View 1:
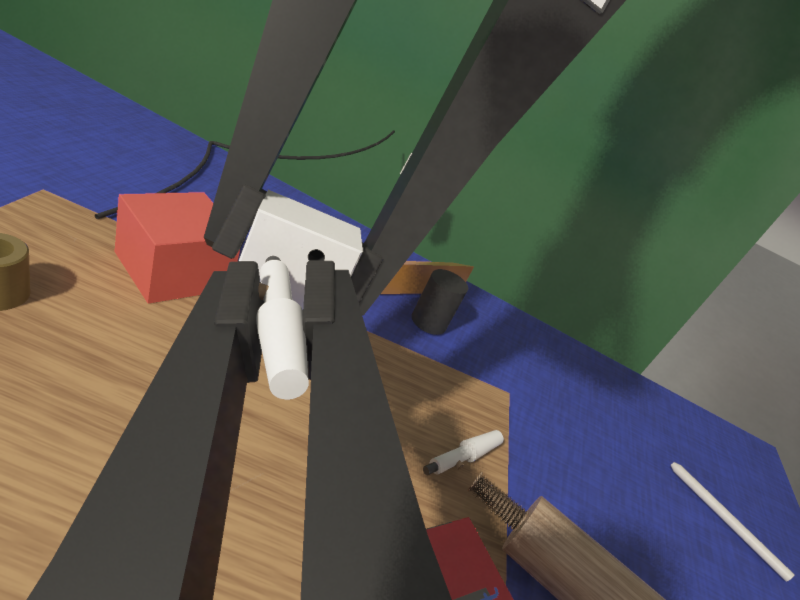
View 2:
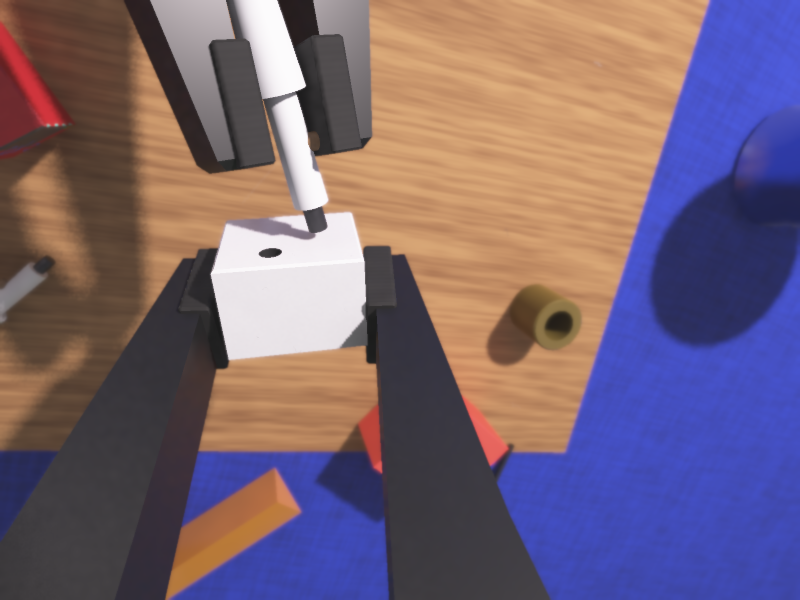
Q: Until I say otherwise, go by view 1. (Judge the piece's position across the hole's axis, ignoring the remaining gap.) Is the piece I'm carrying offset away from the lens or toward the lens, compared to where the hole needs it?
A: It's offset away from the lens.

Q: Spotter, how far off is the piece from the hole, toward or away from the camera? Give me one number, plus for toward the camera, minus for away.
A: -3 mm

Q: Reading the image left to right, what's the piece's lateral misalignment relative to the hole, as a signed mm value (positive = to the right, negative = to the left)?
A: -10 mm

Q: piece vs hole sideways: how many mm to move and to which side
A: 10 mm, right

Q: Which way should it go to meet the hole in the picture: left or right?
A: Right

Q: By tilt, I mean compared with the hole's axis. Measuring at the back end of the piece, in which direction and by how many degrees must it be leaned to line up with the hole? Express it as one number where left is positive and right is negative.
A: +10°

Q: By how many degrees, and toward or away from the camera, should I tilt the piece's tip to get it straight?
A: 3 degrees, away from the camera.
